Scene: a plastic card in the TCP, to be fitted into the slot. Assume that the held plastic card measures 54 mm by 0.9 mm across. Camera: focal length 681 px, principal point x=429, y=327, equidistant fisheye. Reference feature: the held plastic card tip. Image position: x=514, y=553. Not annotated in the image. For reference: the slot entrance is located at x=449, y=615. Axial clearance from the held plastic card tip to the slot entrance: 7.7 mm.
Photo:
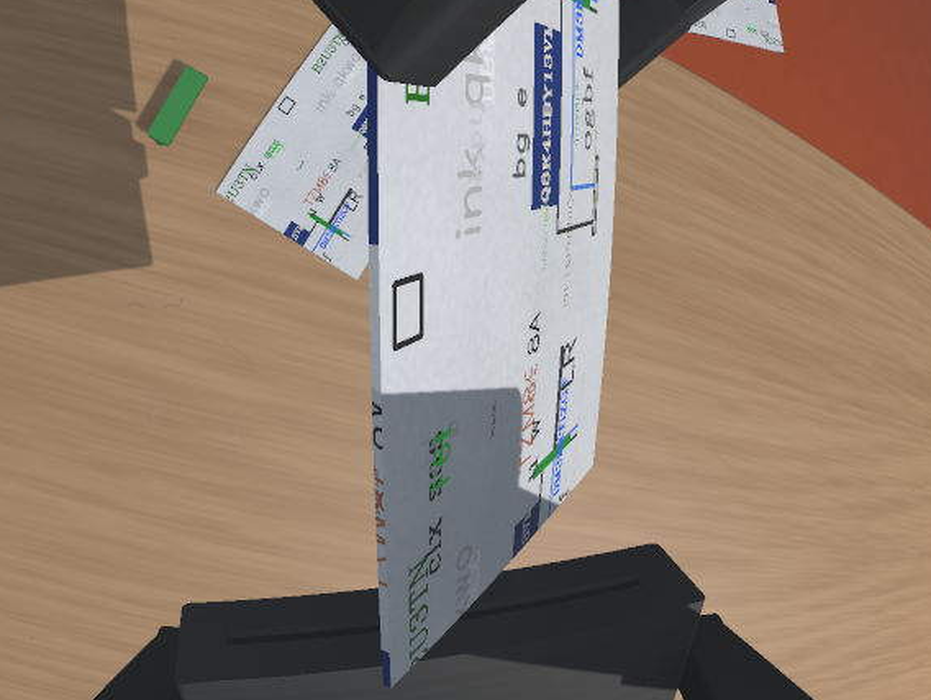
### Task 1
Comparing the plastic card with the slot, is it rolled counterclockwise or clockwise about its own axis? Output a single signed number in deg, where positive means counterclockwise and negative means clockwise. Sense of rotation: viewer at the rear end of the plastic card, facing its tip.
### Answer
45
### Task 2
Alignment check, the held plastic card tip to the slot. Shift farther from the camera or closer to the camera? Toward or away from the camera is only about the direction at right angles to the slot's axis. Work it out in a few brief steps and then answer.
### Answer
Tip at x=514, y=553, slot at x=449, y=615
Gap along the axis ≈ 7.7 mm
Pushed straight in, it lands at x=509, y=600
Its miss has a component of 17.6 px farther from the camera
Scale that way ≈ 4.97 px/mm
Offset = 17.6 / 4.97 = 3.5 mm
Final answer: closer
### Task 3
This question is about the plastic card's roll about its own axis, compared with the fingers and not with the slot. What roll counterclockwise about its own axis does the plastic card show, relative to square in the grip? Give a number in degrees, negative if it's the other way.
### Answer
-9
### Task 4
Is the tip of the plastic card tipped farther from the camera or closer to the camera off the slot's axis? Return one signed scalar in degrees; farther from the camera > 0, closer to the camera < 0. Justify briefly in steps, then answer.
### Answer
If it were straight, the plastic card would be seen about 54° from end-on
It's seen about 55° from end-on
Its rear end leans 55 - 54 = 1° farther from the camera, so its tip points closer to the camera
Final answer: -1
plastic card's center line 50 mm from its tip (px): x=534, y=130
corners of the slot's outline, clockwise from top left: x=239, y=633, x=632, y=577, x=636, y=583, x=239, y=640
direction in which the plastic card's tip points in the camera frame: [0.00, 0.96, 0.29]
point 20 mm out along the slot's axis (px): x=453, y=479
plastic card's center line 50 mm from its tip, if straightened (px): x=538, y=130
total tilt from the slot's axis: 1°
